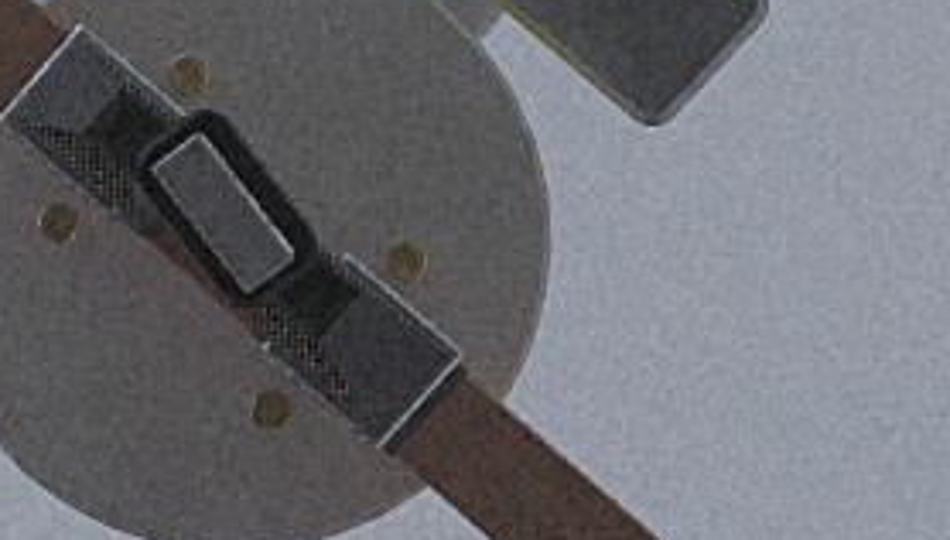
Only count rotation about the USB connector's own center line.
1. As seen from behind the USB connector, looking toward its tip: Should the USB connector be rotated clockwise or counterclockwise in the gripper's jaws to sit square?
Clockwise

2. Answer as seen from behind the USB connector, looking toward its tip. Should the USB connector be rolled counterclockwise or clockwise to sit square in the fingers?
Clockwise

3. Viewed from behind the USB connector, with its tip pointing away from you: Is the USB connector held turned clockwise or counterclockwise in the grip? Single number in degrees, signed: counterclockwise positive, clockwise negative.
11
